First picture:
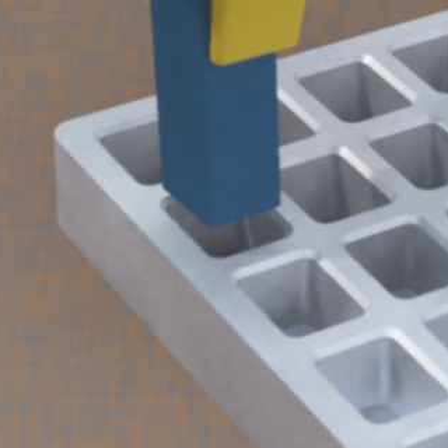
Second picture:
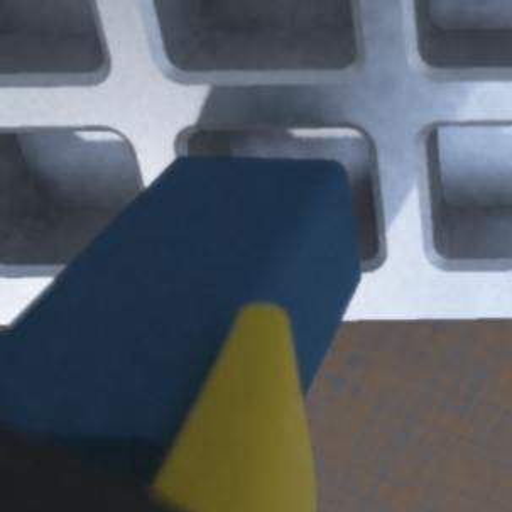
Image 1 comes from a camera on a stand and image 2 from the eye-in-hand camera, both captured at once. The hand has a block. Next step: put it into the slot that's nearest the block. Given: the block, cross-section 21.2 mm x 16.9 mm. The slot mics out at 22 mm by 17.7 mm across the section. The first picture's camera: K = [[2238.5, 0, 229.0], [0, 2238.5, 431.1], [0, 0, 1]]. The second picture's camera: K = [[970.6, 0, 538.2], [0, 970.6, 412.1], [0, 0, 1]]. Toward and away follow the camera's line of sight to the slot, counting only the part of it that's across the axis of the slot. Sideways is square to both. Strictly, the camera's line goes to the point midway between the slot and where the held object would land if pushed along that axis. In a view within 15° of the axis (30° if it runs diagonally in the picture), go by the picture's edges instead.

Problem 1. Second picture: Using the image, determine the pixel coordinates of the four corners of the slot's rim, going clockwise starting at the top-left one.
(179, 134), (364, 131), (380, 264), (211, 267)
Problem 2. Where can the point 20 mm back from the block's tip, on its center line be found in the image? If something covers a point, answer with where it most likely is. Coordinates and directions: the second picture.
(209, 308)
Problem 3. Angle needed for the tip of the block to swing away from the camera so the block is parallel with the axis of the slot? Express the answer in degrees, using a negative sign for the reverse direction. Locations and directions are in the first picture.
+5
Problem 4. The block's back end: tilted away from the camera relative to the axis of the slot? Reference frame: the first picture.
yes
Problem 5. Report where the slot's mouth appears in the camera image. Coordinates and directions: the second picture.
(284, 202)
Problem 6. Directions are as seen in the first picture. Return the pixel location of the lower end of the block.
(221, 195)
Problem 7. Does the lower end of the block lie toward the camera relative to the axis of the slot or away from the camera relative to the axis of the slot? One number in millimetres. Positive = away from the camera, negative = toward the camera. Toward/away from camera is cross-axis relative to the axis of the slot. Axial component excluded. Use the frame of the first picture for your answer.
+1
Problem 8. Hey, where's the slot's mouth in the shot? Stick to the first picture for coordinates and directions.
(226, 216)
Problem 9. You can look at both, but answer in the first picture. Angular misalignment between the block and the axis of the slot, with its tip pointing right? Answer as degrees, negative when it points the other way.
+3
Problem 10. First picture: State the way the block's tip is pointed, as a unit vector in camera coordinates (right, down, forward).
[0.04, 0.81, 0.58]
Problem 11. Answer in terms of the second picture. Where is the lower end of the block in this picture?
(269, 224)
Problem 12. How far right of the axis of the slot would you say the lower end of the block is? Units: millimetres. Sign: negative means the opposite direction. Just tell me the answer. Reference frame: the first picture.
-1
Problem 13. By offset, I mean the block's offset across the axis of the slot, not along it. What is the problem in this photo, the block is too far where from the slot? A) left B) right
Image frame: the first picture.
A
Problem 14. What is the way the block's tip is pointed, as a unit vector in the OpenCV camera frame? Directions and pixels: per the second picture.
[0.09, -0.60, 0.80]
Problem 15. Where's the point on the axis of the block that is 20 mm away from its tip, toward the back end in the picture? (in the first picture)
(216, 105)
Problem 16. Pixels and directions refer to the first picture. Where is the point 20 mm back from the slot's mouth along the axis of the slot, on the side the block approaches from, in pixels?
(227, 132)
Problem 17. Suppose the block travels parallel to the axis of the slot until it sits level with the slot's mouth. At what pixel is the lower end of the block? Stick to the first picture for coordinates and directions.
(220, 215)
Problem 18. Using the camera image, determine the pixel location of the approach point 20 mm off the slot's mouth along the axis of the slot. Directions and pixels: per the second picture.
(247, 280)
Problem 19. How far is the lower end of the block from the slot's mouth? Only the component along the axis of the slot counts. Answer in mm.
5 mm
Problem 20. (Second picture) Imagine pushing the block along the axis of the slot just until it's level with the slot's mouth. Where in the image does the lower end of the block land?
(277, 207)
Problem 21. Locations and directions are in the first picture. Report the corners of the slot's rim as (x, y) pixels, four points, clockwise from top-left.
(161, 201), (236, 178), (291, 232), (214, 257)
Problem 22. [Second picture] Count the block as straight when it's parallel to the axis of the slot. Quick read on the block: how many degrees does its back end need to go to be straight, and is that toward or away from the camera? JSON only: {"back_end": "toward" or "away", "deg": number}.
{"back_end": "toward", "deg": 3}
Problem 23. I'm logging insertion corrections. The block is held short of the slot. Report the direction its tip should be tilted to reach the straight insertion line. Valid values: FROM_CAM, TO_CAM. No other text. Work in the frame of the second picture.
FROM_CAM
